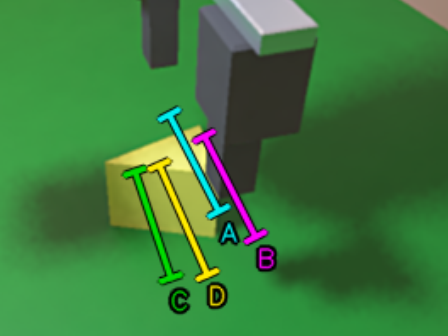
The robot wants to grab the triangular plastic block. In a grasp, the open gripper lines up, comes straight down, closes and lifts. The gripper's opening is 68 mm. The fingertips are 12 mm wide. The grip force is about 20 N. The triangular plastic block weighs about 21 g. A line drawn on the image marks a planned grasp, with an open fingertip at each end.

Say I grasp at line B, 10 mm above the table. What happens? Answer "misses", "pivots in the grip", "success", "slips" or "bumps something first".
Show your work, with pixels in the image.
Open fingertips: (204, 136) and (255, 236)
Way in: clear.
Between the pads: nothing. They close 5 mm to the side of it.
Answer: misses
